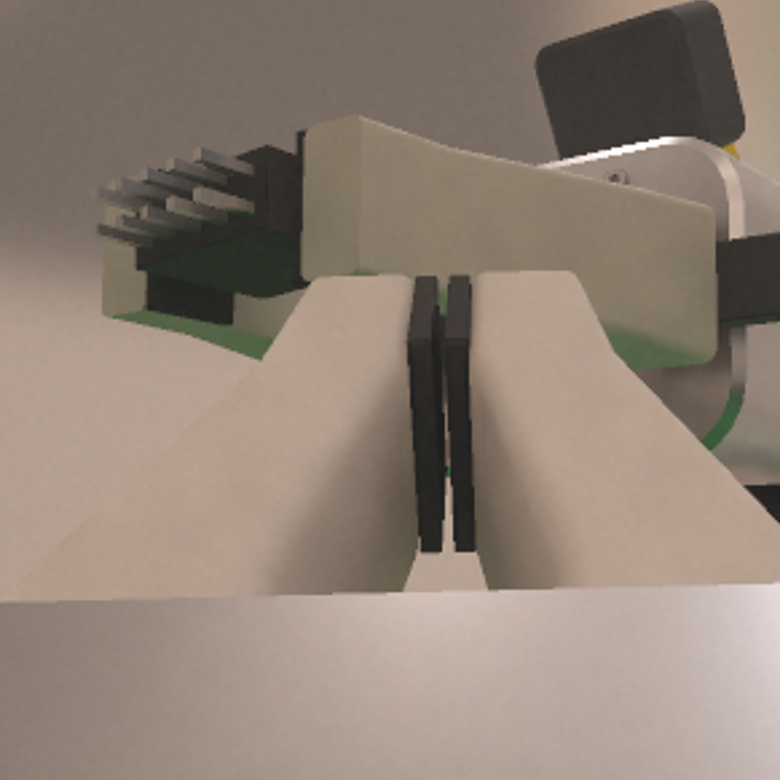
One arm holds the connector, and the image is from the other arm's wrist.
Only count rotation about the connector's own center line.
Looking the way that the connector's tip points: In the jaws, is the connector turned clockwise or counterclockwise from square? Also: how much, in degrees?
4 degrees clockwise
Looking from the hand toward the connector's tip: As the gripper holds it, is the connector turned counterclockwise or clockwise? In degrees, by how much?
4 degrees clockwise
